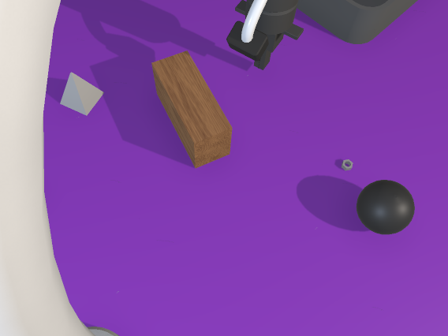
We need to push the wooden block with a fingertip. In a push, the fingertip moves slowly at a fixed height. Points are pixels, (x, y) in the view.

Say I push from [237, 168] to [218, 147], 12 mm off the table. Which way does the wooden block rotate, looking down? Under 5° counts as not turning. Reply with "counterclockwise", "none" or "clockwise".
none
